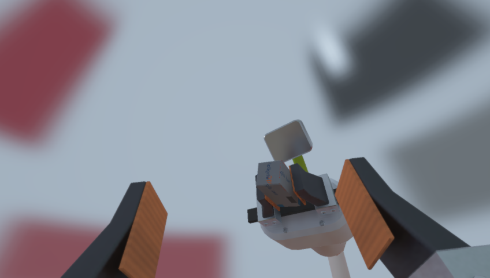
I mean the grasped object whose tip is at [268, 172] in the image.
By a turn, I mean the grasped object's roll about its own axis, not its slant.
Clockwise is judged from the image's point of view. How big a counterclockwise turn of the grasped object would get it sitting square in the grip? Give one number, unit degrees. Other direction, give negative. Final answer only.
10.9
